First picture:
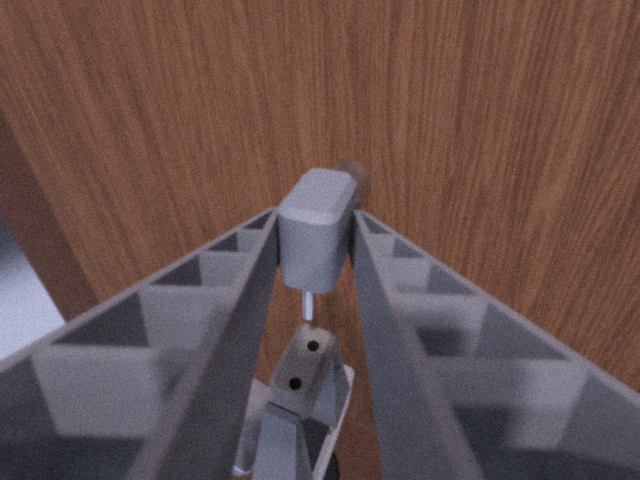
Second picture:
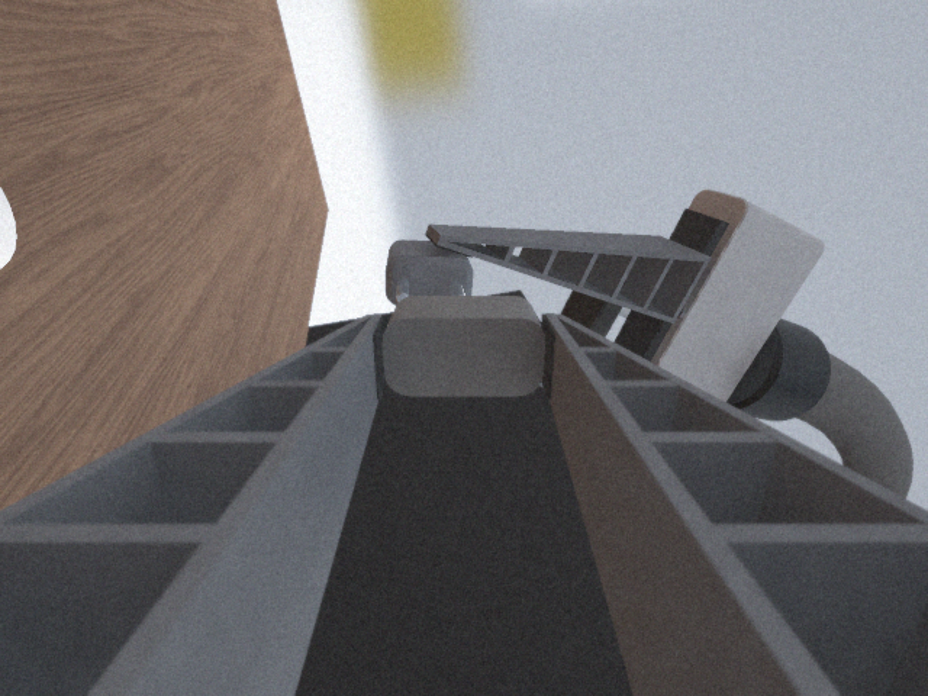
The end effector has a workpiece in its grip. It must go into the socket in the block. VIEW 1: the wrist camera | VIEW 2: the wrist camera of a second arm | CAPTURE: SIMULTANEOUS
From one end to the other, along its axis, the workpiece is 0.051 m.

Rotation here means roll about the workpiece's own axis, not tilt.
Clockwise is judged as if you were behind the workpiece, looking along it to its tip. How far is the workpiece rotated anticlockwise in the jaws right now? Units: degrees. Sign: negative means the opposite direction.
-17
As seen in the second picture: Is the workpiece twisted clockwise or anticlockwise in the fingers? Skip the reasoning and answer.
Anticlockwise
